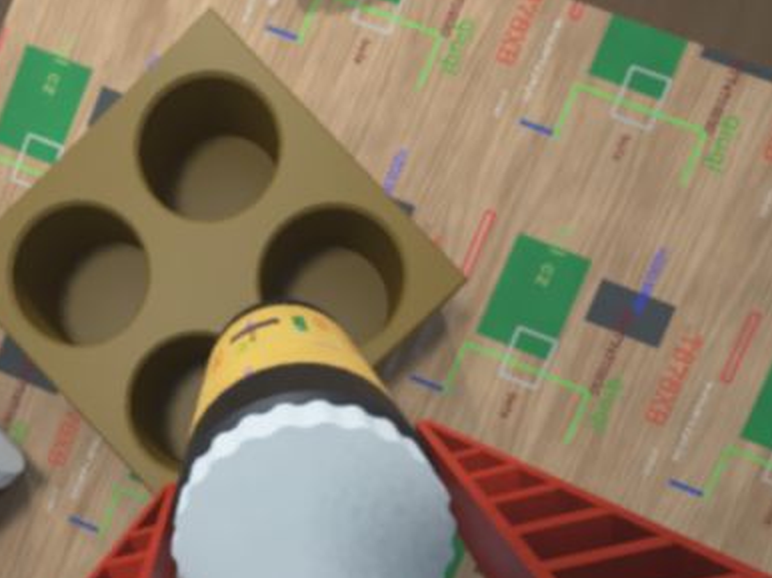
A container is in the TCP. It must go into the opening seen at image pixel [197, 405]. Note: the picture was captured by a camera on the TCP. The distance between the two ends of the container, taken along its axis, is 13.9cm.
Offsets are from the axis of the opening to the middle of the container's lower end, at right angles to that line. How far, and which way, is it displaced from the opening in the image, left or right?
42.6 mm right
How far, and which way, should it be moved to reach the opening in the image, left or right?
42.6 mm left
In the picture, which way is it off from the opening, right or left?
right
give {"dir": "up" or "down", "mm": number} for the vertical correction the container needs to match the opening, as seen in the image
{"dir": "down", "mm": 13.5}
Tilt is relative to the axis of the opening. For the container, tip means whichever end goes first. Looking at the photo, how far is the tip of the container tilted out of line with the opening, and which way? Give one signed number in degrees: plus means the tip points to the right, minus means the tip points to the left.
-5°
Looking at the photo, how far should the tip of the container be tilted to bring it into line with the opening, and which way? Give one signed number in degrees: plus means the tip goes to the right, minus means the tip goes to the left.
5°
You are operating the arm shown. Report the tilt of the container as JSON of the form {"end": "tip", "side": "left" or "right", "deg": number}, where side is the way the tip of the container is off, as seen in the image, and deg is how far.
{"end": "tip", "side": "left", "deg": 5}
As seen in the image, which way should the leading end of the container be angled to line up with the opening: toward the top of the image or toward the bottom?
bottom
